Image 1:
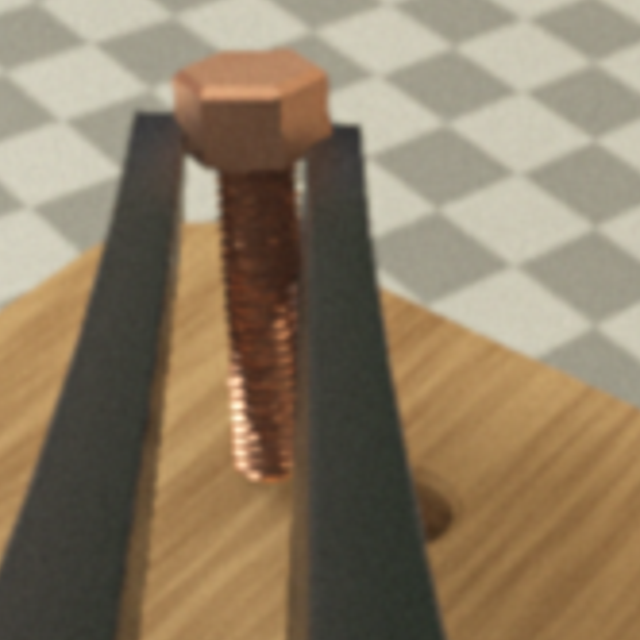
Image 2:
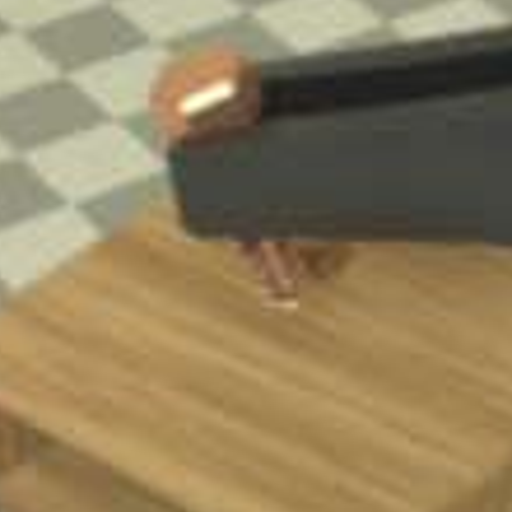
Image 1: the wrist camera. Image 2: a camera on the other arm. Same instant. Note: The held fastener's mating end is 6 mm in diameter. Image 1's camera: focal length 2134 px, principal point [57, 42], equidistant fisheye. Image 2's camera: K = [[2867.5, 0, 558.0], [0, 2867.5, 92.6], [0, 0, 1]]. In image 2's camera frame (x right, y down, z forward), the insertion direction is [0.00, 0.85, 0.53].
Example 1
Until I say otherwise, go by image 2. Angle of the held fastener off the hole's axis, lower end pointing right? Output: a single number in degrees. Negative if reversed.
15
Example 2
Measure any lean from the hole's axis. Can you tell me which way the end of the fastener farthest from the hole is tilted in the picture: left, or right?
Left
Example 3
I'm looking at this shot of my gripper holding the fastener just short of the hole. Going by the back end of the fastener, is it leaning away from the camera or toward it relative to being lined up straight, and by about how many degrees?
Toward the camera, 5°
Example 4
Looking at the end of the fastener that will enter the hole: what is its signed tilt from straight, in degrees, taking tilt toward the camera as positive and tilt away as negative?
-5°
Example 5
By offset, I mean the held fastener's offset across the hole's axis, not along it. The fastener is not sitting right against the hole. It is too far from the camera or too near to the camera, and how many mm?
Too near to the camera, by 9 mm.
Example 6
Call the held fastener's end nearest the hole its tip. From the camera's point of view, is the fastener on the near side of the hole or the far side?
The near side.
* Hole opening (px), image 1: [404, 505]
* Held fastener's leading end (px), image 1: [274, 463]
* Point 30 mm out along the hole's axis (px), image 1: [450, 168]
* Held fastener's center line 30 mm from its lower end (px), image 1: [249, 72]
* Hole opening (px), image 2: [315, 255]
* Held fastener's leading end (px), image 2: [288, 292]
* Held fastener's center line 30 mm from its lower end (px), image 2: [196, 75]
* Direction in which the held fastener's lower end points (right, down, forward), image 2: [0.25, 0.76, 0.60]
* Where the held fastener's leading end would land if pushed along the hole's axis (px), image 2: [289, 308]
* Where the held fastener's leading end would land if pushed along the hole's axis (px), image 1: [272, 483]
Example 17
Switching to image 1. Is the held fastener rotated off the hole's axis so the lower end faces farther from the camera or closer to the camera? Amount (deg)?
Closer, 13°
